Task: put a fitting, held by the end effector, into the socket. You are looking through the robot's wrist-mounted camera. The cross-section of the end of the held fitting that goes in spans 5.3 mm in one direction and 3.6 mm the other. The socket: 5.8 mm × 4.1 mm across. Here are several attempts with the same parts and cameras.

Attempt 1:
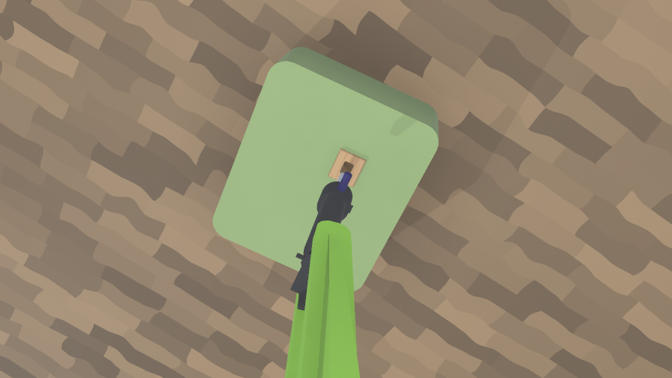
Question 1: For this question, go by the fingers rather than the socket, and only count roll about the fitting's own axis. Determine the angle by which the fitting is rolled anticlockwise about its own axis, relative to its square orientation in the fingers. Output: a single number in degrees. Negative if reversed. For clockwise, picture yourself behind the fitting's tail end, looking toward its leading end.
-7

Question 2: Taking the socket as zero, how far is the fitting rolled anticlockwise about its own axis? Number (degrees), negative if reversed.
0

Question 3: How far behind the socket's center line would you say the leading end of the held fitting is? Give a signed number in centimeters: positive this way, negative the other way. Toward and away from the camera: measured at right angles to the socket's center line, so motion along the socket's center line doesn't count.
0.01

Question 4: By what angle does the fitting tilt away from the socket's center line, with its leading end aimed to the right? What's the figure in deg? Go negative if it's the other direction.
0

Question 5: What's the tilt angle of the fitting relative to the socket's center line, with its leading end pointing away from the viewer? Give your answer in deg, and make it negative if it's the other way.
0

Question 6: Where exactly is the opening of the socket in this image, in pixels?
(346, 168)

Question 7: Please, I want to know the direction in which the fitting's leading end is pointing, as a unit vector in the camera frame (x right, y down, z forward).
[0.15, -0.40, 0.90]

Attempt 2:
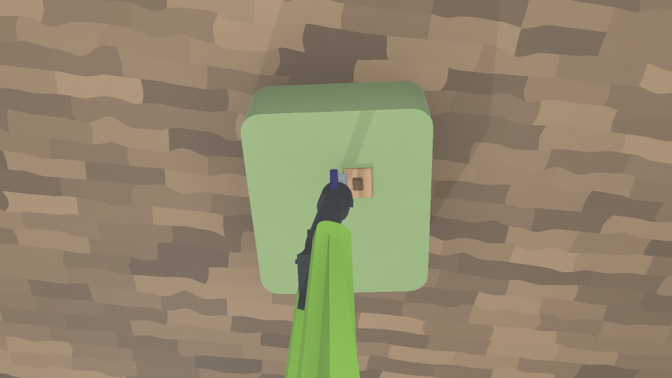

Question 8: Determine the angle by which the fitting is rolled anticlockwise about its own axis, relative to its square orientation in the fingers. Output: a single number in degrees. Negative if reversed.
17

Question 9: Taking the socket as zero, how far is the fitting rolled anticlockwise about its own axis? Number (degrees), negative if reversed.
-1

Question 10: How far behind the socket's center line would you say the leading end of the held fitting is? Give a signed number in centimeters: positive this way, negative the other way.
-0.24

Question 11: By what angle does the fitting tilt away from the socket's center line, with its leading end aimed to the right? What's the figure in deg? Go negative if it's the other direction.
7

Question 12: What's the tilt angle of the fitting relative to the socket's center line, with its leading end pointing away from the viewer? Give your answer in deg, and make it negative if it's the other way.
6

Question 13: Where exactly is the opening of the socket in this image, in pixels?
(357, 184)

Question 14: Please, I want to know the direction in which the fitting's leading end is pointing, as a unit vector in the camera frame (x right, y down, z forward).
[0.15, -0.40, 0.90]

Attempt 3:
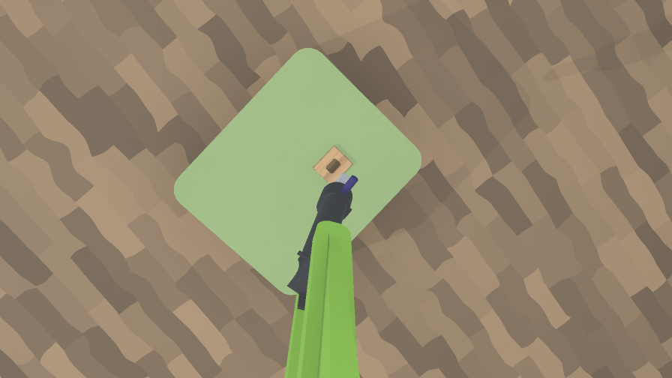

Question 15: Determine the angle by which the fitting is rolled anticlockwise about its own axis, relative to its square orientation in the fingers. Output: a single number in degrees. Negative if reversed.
-19

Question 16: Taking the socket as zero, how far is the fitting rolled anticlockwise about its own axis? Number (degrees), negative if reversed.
9

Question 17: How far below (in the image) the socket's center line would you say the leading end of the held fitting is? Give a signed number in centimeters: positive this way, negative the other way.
0.29

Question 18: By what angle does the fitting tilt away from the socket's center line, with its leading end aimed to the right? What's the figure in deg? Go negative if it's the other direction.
15

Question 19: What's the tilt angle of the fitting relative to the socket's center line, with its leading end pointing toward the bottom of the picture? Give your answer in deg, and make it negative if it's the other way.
-15

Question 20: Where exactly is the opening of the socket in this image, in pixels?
(333, 166)

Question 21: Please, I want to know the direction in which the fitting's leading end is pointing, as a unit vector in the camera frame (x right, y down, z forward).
[0.15, -0.40, 0.90]

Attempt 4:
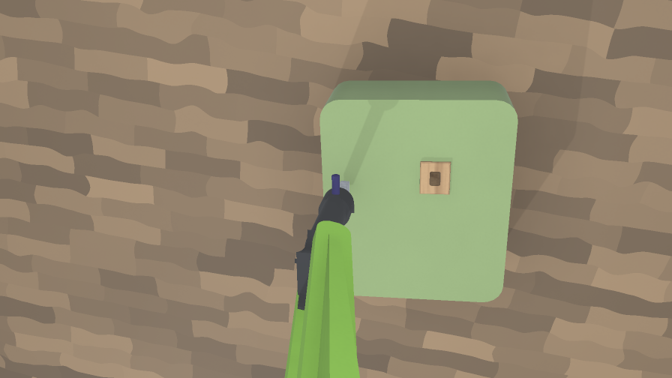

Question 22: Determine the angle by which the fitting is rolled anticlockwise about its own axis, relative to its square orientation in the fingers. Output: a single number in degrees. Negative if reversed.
17

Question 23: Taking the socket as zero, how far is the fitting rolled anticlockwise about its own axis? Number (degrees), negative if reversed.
-1

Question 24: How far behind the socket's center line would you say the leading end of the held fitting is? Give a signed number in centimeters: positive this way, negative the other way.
0.91

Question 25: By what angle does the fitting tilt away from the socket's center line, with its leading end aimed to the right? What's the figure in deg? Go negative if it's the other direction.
1

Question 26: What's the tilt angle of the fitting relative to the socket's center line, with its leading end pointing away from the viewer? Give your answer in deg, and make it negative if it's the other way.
3

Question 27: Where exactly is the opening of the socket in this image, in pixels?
(435, 178)

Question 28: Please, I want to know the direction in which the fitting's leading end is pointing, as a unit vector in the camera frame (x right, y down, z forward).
[0.16, -0.35, 0.92]
